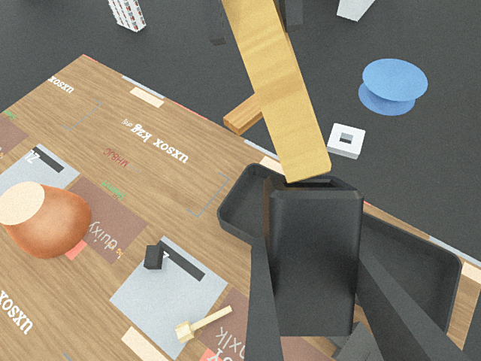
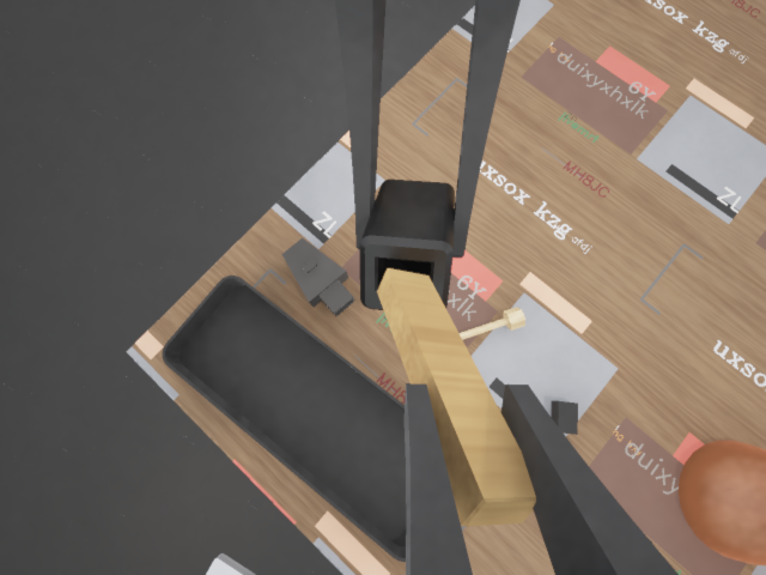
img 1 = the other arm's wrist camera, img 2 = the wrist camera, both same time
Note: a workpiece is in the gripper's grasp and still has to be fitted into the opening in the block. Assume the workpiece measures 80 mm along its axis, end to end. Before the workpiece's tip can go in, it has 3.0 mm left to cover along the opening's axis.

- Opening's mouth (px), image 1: [309, 183]
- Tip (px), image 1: [310, 174]
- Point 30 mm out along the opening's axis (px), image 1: [314, 97]
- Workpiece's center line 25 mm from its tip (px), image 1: [287, 109]
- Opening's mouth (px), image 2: [403, 277]
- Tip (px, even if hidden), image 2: [402, 282]
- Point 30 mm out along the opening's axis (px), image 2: [393, 334]
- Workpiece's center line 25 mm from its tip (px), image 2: [424, 332]
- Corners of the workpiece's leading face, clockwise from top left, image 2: [387, 268], [426, 275], [416, 296], [378, 289]
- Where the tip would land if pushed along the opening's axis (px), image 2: [403, 277]
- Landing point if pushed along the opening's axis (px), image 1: [309, 182]

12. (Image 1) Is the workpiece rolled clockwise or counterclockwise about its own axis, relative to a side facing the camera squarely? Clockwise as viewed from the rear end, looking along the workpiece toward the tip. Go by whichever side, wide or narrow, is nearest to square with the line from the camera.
Clockwise

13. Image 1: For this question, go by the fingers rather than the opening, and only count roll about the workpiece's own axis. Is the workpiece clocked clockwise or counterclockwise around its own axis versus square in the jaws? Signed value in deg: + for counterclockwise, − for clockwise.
-19

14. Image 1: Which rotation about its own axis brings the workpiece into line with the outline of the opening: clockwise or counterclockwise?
Counterclockwise

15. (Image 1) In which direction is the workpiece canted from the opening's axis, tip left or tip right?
Right

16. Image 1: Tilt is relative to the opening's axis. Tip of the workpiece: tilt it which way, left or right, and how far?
21° to the left
